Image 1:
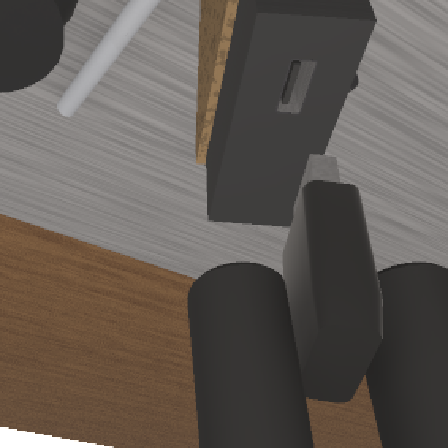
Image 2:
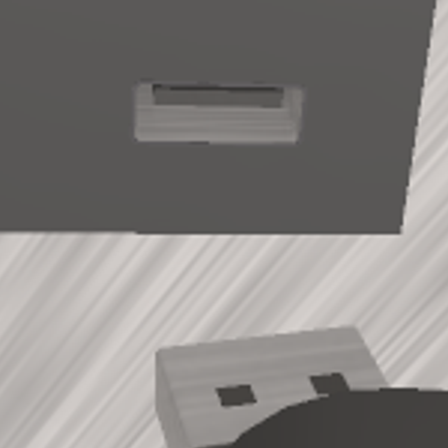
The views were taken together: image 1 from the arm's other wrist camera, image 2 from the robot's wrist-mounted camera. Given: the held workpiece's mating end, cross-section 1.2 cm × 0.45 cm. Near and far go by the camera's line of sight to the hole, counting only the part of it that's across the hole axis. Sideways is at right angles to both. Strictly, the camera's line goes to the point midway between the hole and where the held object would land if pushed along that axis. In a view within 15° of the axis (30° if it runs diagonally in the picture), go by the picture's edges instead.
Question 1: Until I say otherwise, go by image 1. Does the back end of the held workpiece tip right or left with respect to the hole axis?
left

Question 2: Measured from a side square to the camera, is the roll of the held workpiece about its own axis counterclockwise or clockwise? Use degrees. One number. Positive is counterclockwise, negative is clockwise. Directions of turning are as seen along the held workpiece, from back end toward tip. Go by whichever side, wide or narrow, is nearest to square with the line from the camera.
-20.1

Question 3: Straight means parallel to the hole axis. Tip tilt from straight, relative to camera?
10.0° away from the camera.

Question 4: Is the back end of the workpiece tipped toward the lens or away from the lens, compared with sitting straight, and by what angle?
Toward the lens, 10.0°
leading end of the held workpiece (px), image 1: (313, 183)
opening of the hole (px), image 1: (295, 87)
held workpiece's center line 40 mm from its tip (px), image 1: (334, 350)
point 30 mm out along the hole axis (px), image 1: (314, 187)
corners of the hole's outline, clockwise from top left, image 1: (292, 59), (316, 61), (299, 113), (276, 111)
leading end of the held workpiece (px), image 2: (256, 366)
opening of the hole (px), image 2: (219, 114)
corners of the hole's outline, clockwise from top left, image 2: (136, 83), (303, 88), (298, 143), (134, 140)
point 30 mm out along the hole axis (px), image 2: (257, 375)
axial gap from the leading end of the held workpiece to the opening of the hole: 29.2 mm
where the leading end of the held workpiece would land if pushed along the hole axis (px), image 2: (219, 114)
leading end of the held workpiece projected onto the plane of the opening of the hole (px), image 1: (295, 87)
